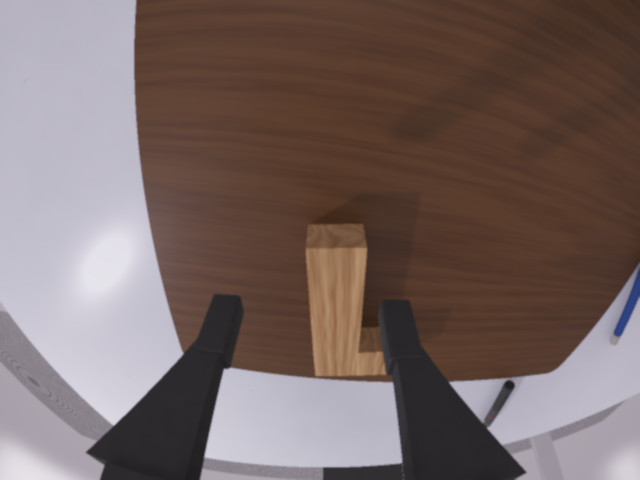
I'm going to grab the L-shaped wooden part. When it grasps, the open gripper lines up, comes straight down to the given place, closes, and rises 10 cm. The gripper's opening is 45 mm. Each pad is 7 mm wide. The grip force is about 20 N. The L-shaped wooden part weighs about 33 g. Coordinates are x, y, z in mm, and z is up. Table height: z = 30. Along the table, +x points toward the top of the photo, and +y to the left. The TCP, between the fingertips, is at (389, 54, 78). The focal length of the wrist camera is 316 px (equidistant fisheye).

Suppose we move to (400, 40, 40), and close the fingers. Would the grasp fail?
Yes
